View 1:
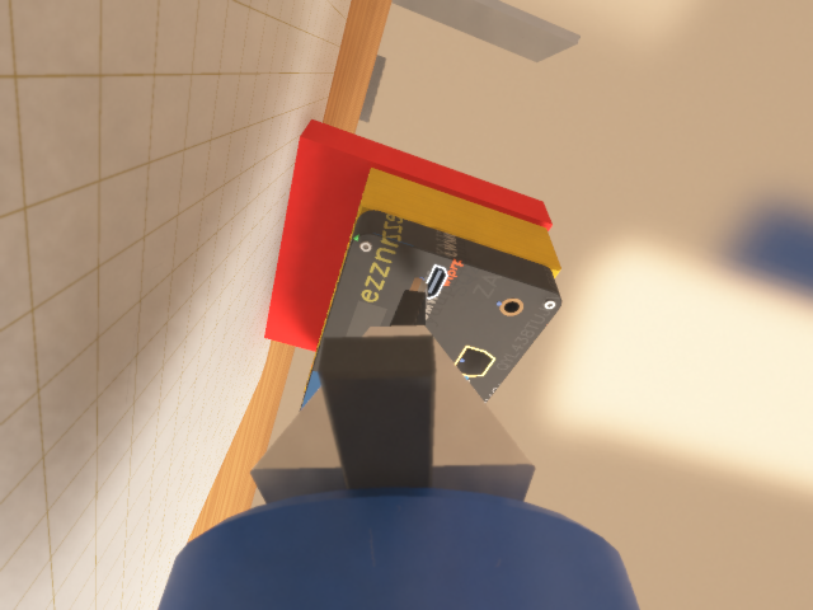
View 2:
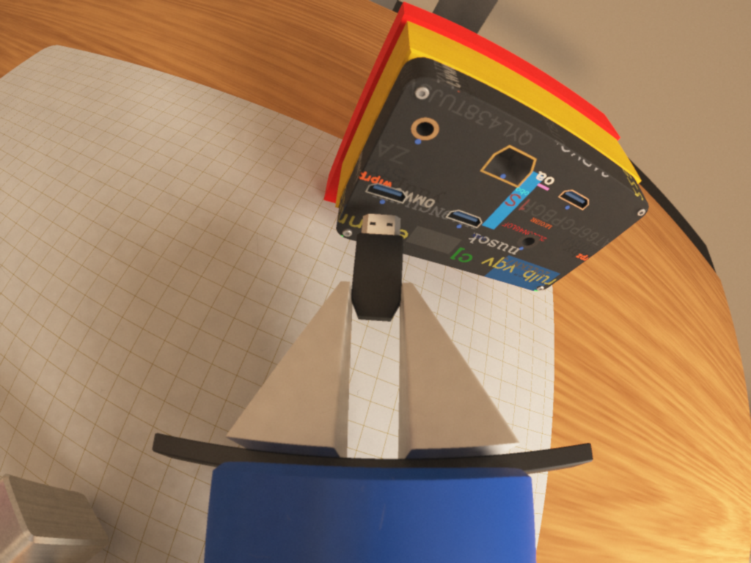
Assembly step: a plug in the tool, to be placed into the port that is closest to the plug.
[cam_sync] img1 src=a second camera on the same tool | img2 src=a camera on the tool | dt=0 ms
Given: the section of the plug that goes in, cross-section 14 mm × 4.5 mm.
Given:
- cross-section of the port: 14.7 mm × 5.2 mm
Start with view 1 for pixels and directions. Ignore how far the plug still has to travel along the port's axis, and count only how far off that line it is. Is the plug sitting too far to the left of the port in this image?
Yes

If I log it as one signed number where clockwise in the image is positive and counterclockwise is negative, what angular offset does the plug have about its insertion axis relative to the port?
-20°

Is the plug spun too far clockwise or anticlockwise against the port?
anticlockwise

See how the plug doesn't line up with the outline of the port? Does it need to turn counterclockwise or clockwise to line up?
clockwise

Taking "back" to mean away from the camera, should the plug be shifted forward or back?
back

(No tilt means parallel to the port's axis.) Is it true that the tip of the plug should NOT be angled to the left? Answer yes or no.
no

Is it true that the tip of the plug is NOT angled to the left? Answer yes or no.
yes
